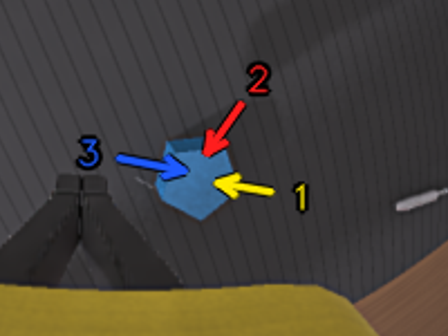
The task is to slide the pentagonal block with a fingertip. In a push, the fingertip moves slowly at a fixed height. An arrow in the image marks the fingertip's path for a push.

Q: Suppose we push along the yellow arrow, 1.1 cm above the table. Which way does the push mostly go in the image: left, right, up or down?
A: left

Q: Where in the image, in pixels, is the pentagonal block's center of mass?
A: (195, 175)

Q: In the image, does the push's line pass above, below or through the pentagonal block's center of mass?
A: Through it

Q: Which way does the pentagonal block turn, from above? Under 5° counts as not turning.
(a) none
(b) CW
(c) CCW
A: a
